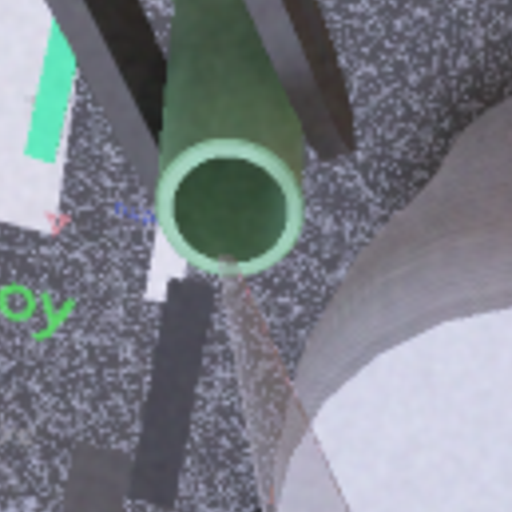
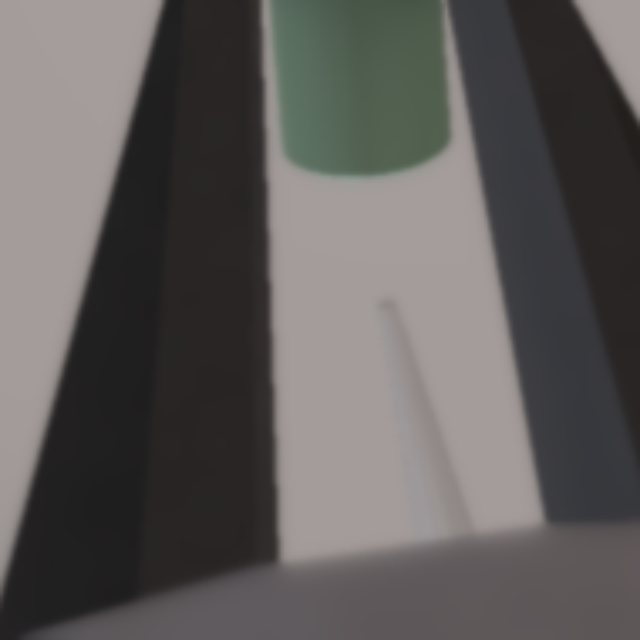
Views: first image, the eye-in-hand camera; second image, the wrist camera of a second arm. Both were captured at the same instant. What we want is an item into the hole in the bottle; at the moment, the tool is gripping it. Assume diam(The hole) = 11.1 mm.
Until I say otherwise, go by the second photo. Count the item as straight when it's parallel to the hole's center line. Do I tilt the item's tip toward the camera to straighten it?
No.
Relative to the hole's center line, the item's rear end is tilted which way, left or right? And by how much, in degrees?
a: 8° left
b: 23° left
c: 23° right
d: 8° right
d
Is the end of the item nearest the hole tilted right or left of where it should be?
left
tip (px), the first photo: (226, 262)
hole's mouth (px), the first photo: (230, 210)
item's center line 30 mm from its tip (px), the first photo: (286, 454)
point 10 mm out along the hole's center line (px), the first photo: (228, 259)
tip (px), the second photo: (386, 304)
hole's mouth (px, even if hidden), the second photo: (367, 144)
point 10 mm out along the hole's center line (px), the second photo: (375, 253)
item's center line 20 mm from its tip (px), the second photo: (432, 486)
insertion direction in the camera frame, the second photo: [-0.07, -0.96, -0.27]
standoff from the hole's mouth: 1.4 cm
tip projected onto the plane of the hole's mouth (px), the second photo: (375, 152)
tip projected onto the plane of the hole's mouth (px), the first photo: (229, 193)
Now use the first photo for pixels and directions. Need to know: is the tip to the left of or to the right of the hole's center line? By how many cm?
0.0 cm
